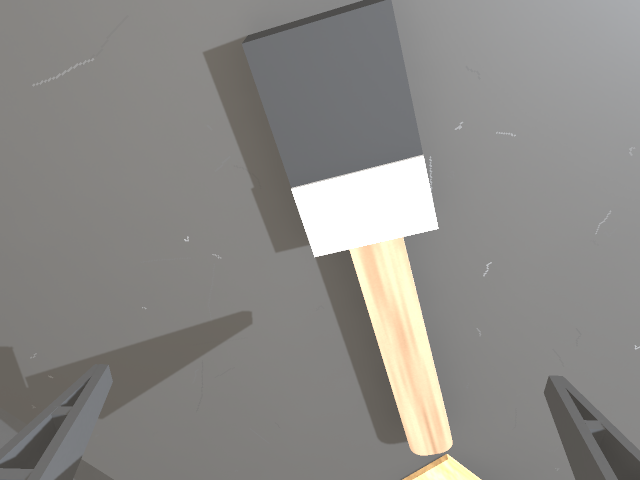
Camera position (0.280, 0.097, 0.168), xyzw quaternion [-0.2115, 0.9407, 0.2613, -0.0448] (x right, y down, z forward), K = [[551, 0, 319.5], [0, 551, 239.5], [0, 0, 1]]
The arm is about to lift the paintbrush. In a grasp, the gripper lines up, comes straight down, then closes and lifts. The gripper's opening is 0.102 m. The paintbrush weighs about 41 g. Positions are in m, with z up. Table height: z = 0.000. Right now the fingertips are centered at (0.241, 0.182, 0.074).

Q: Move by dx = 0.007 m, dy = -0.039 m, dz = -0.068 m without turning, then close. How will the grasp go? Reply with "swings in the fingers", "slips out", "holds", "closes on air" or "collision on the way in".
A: holds
